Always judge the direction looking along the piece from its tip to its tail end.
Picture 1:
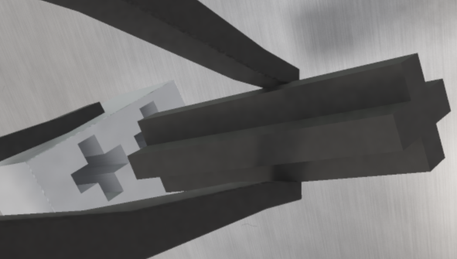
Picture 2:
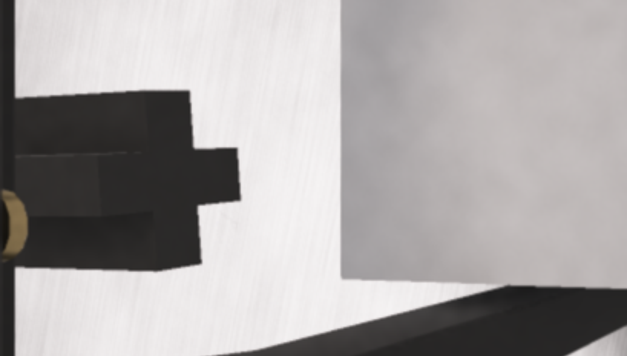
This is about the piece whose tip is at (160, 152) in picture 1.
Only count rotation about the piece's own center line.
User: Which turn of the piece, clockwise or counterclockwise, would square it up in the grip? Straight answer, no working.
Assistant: counterclockwise
